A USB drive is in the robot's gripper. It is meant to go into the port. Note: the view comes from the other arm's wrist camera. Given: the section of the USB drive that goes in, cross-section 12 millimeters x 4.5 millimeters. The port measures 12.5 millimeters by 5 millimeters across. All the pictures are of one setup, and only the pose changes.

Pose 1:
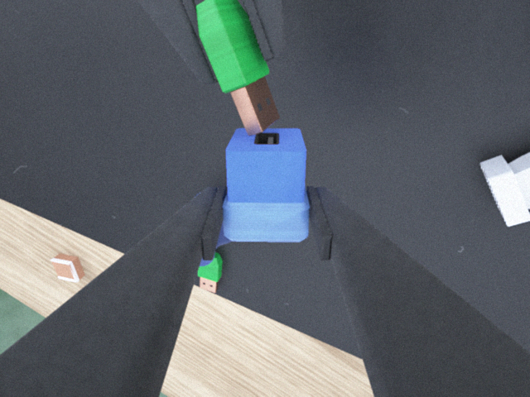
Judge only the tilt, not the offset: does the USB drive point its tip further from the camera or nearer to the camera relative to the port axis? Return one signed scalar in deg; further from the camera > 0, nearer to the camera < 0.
0
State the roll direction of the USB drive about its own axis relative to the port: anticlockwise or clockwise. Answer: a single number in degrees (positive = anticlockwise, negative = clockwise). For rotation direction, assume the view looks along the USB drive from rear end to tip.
-25
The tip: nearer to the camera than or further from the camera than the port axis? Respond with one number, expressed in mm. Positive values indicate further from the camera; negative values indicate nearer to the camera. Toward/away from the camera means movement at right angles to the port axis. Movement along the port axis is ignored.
1.7
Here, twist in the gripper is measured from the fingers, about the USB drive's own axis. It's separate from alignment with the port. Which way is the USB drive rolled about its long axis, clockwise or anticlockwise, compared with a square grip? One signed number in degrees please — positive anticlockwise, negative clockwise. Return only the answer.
-28
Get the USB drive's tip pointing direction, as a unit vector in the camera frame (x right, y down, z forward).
[0.36, 0.86, 0.36]

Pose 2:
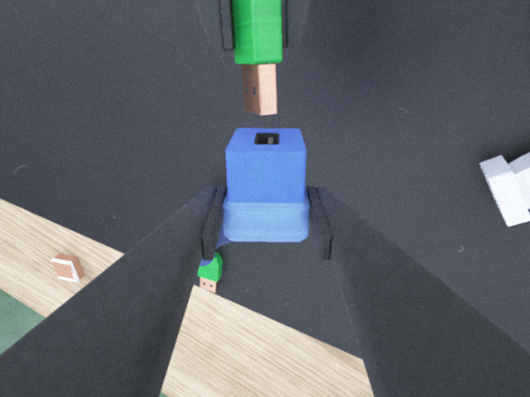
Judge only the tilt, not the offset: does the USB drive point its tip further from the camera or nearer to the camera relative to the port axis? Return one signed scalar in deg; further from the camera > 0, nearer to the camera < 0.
0
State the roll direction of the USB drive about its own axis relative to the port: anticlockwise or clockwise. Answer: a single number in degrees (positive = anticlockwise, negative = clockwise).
25
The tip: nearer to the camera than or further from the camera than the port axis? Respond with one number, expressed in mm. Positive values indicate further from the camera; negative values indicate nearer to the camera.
0.4
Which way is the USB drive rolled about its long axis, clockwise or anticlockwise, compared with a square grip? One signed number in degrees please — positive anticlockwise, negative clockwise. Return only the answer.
25
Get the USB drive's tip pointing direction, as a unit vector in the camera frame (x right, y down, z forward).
[0.04, 0.92, 0.38]

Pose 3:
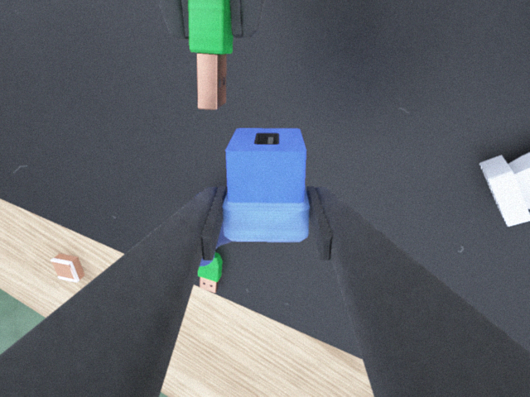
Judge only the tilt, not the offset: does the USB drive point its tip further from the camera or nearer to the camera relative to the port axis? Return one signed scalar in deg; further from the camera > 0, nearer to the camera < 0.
1
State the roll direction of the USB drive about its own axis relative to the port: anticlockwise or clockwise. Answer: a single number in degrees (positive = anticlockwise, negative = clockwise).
-2
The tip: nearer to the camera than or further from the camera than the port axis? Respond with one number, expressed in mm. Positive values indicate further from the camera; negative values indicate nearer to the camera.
-3.7
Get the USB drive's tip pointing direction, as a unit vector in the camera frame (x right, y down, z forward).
[-0.06, 0.92, 0.39]

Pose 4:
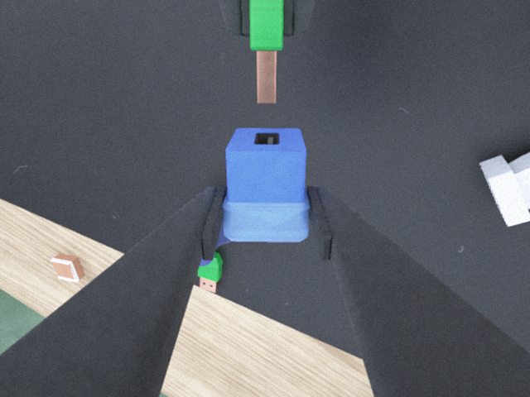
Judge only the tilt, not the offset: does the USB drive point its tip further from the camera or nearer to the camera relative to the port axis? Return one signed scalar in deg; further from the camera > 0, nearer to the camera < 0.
0
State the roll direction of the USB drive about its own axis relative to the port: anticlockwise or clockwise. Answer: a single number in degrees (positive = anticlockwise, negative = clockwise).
0
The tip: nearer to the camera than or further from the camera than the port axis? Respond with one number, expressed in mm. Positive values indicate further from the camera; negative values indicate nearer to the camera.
0.0
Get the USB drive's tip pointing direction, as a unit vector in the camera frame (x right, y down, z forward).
[0.00, 0.92, 0.39]

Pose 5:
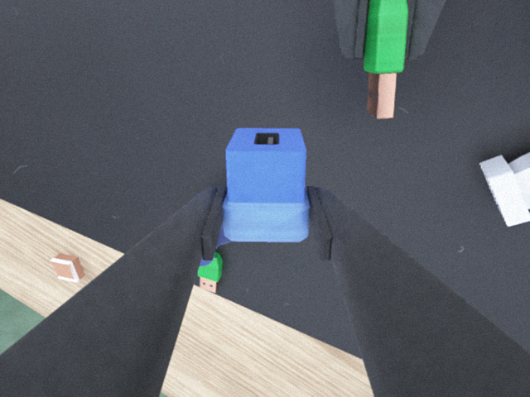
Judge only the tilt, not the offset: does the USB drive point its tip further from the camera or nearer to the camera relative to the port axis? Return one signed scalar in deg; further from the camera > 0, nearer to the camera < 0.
1
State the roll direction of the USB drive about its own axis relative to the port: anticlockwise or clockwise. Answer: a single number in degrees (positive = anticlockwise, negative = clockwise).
0
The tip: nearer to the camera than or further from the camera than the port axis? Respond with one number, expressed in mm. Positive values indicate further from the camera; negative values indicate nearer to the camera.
16.2
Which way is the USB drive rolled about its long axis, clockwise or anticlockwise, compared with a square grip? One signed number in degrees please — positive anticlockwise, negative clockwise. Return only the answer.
18
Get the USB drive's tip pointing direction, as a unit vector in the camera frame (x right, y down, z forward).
[0.06, 0.92, 0.39]

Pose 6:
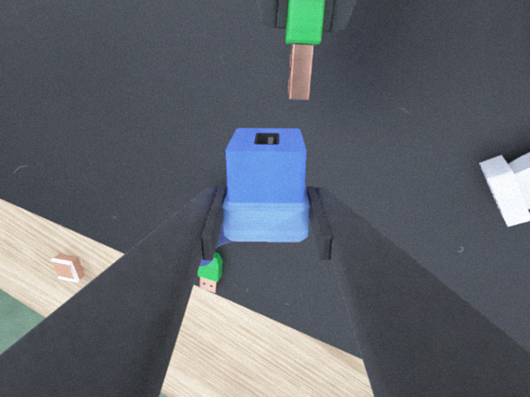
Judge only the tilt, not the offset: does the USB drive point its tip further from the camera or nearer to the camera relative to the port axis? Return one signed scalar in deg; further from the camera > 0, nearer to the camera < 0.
0
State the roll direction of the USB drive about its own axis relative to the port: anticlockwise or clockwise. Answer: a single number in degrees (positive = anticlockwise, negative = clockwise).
0
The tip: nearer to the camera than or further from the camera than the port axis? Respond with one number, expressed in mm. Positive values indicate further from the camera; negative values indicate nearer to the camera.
-3.1
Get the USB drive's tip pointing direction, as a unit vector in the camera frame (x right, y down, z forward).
[-0.05, 0.92, 0.39]

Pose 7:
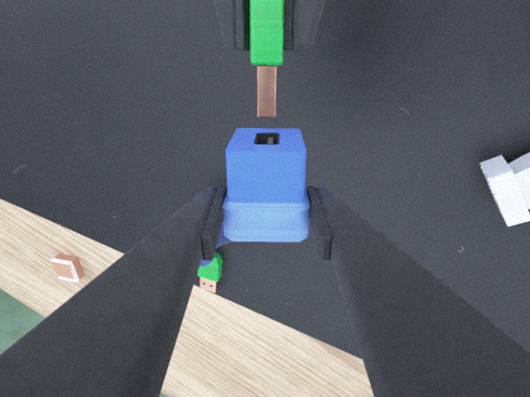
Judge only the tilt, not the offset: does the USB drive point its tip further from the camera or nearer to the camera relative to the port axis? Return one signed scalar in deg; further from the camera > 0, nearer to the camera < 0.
0
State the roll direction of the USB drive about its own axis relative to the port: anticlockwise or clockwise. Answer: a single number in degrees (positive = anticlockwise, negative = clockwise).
0
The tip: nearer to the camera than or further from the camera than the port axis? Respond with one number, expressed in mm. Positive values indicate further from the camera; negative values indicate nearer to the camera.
-0.1
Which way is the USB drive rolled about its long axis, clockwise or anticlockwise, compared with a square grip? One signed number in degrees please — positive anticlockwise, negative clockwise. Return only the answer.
23
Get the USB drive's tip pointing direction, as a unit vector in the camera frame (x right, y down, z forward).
[0.00, 0.92, 0.39]

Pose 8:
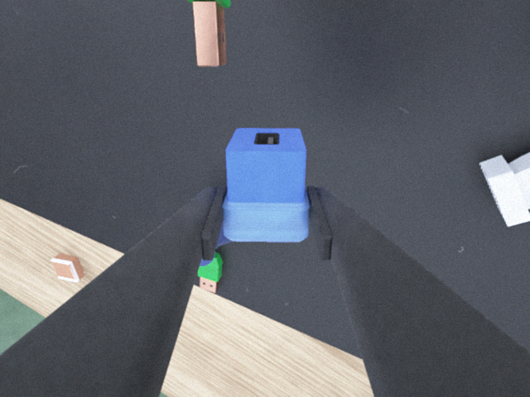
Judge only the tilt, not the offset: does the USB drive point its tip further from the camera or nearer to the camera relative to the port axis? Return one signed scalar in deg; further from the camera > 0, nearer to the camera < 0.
0
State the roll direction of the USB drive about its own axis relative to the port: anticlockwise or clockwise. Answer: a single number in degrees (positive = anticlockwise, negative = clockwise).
0
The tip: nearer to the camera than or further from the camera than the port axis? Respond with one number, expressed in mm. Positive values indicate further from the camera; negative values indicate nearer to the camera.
-8.5
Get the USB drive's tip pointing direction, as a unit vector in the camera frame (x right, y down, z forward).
[0.00, 0.92, 0.39]
